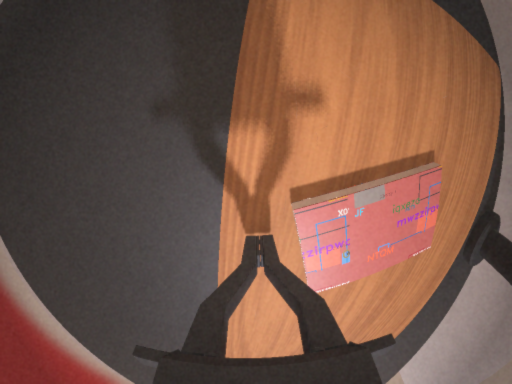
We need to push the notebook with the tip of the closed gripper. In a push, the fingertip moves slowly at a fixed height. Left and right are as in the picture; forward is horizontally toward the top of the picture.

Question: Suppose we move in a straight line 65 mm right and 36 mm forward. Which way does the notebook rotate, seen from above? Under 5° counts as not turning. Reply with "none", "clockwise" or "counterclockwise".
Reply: clockwise

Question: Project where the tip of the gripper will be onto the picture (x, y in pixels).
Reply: [351, 195]

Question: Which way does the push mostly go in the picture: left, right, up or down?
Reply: right

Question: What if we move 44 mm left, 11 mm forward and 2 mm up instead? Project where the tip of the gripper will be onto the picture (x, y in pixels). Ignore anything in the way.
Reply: [197, 228]
